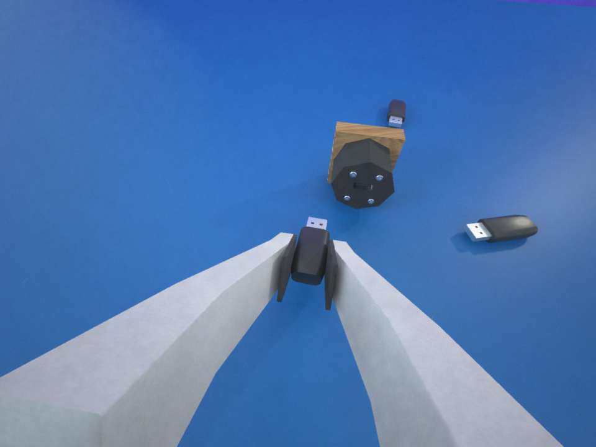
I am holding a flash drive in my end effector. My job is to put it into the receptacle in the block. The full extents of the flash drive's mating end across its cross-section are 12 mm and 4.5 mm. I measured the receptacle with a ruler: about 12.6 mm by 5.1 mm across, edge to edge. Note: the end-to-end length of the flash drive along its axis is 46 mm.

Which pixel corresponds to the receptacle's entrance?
(362,186)
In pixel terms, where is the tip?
(317,220)
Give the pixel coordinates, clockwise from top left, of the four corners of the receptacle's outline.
(354,182), (373,185), (371,190), (352,188)
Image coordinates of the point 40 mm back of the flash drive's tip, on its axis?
(308,269)
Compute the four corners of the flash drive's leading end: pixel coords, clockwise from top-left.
(308,216), (327,219), (326,225), (307,221)
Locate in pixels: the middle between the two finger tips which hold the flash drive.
(310,254)
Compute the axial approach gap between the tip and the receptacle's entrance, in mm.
28.0 mm
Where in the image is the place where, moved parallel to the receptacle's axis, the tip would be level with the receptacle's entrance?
(321,190)
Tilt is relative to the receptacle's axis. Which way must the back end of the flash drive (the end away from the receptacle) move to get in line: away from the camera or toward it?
Away from the camera
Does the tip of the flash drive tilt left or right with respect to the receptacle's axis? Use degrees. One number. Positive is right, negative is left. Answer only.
1
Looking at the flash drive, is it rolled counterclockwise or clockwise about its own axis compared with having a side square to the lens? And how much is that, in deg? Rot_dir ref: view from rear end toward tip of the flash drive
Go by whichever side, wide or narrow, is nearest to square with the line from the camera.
counterclockwise, 2°
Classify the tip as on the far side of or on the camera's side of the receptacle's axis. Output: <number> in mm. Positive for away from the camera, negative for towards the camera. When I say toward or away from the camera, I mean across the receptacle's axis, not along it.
5.3
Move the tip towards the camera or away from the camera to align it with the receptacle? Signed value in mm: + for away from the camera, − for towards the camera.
-5.3
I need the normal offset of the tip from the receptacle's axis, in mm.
28.0 mm
